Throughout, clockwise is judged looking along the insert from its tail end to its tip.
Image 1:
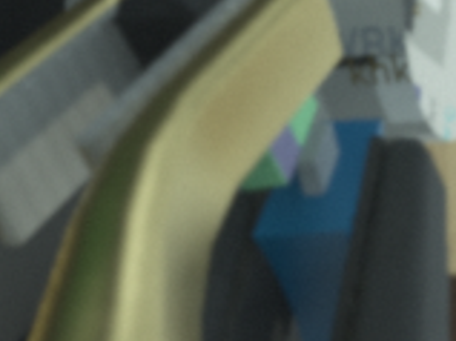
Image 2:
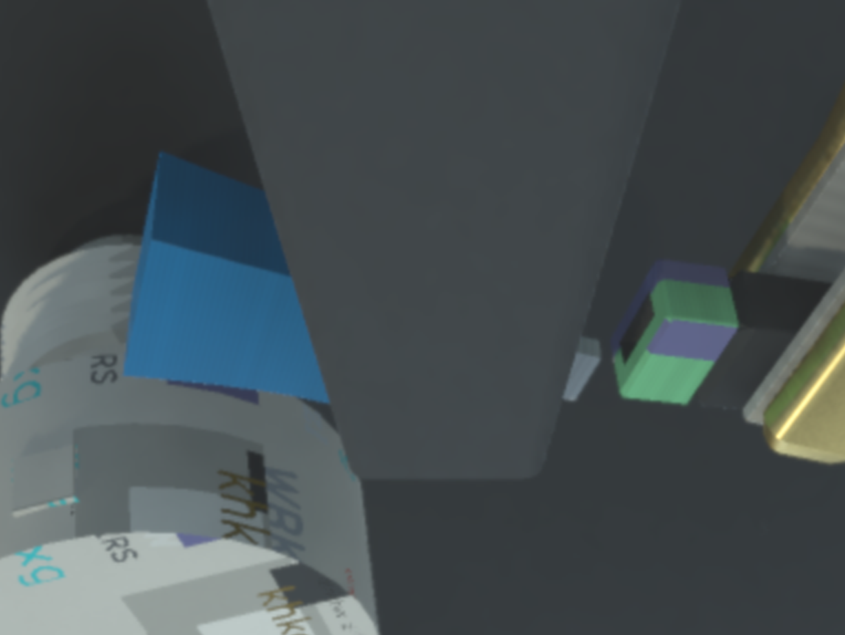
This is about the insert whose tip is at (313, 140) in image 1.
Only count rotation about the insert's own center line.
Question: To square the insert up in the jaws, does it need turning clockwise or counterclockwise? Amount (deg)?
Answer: 0 degrees
